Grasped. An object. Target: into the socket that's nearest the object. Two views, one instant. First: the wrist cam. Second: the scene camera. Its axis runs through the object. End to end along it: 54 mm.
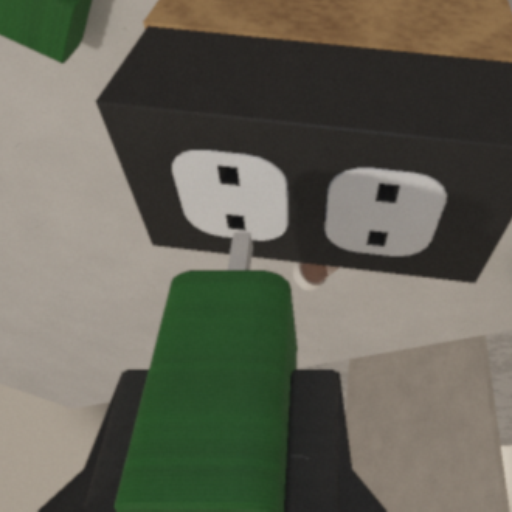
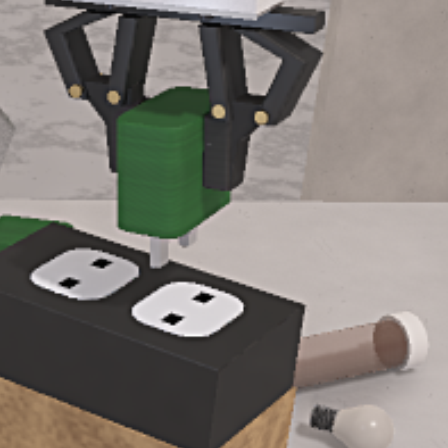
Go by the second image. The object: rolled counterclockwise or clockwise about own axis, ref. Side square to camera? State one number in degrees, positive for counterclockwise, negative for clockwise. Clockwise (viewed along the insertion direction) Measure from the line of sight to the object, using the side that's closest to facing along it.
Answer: -27
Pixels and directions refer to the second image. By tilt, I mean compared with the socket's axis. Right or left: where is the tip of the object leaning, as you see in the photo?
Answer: right
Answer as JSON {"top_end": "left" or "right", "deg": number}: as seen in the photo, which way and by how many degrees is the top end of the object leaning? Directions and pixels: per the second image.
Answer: {"top_end": "left", "deg": 5}
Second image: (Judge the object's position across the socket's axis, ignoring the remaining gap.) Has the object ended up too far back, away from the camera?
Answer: Yes
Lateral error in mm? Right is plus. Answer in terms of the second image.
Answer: -7.2 mm
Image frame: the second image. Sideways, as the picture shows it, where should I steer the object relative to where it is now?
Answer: Further right
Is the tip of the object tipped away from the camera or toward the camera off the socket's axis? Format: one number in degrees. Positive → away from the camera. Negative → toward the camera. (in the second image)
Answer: -3
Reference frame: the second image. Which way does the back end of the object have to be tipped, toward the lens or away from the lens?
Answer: Toward the lens
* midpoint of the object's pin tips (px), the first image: (248, 261)
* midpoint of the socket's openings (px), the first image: (232, 200)
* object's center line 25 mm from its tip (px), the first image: (236, 360)
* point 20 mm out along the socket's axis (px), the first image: (213, 261)
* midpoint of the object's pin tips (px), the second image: (173, 254)
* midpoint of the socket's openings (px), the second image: (188, 308)
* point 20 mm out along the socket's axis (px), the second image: (194, 257)
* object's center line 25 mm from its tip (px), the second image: (174, 187)
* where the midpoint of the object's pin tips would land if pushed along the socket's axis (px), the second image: (168, 299)
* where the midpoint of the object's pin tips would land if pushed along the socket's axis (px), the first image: (262, 206)
